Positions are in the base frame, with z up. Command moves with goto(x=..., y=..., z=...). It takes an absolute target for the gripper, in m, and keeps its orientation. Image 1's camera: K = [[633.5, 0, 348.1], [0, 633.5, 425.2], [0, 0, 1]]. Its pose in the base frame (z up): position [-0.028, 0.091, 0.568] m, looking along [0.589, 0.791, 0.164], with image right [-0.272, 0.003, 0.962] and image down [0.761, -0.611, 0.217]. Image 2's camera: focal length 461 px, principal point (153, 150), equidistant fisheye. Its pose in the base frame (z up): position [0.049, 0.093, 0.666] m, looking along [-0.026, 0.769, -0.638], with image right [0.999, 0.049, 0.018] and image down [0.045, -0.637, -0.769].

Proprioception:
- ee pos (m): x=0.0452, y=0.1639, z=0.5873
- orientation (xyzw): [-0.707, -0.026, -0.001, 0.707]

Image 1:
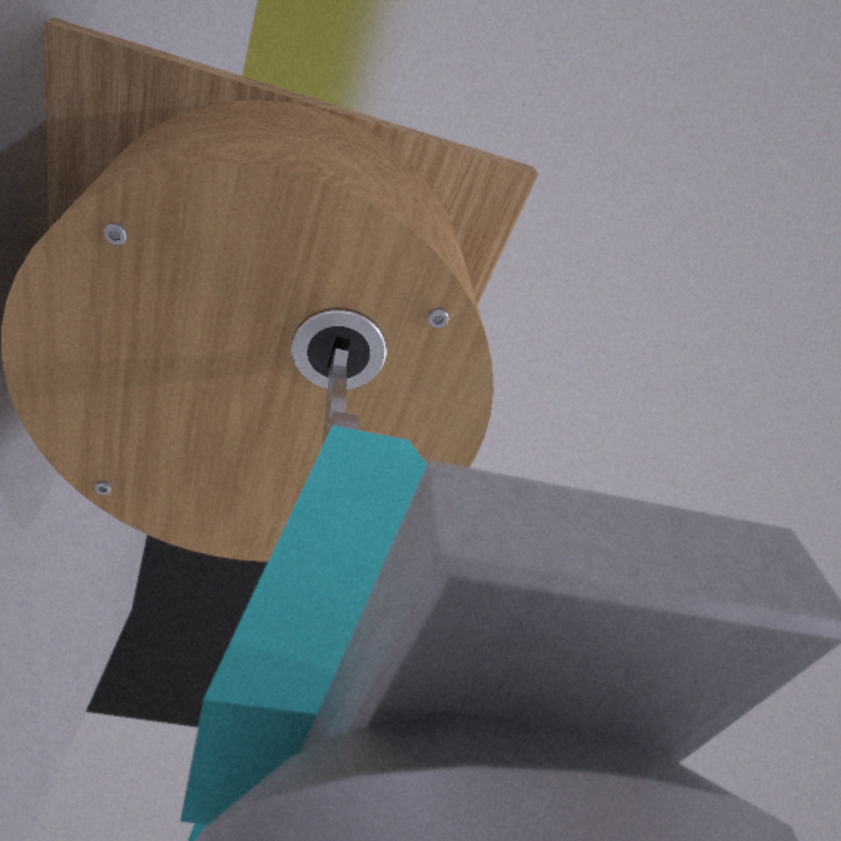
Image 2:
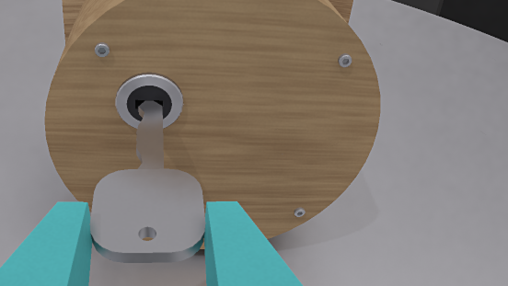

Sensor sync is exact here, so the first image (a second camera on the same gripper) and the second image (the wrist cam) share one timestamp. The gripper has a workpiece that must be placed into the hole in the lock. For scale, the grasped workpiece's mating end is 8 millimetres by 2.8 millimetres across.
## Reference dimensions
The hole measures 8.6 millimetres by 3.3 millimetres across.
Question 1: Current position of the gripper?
x=0.0452, y=0.1639, z=0.5873
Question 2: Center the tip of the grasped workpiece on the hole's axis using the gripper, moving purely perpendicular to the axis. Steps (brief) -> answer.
Now at x=0.0452, y=0.1639, z=0.5873
Move by x=0.0000, y=0.0000, z=-0.0002
x: 0.0452 + 0.0000 = 0.0452
y: 0.1639 + 0.0000 = 0.1639
z: 0.5873 - 0.0002 = 0.5871
Answer: goto(x=0.0452, y=0.1639, z=0.5871)
